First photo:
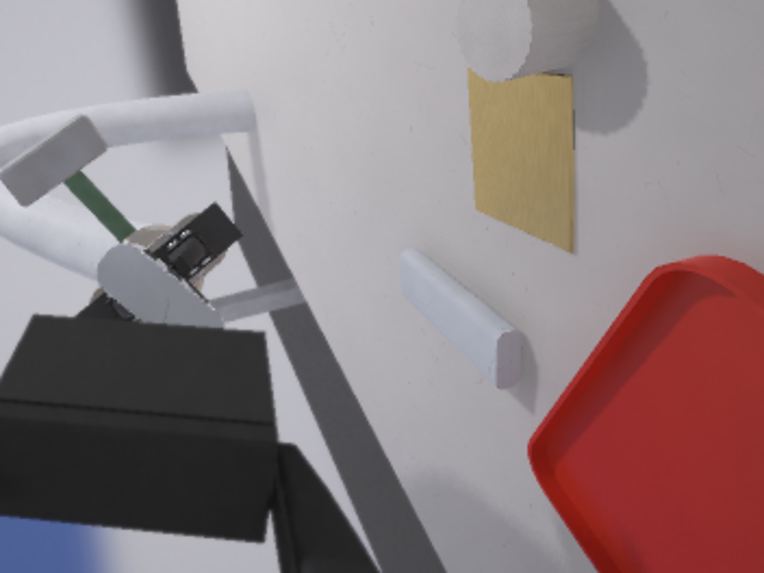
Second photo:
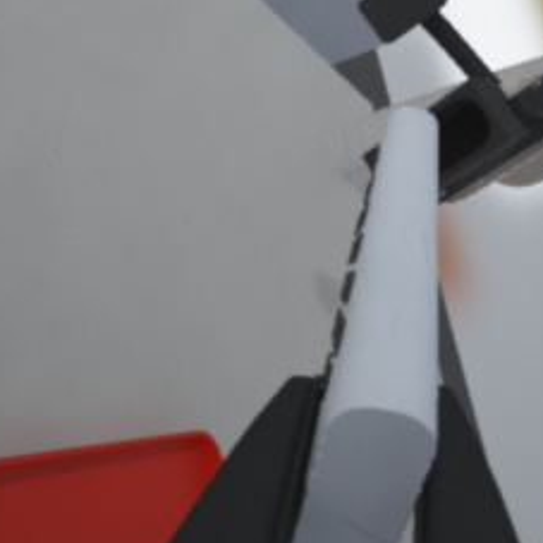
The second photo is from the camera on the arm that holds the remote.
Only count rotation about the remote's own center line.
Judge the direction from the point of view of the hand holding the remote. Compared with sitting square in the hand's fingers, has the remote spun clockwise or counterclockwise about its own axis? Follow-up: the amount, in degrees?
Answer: 12° clockwise

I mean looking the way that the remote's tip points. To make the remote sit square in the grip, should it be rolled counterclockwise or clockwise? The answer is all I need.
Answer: counterclockwise

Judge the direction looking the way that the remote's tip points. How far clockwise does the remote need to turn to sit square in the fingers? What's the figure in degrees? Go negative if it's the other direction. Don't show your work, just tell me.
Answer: -12
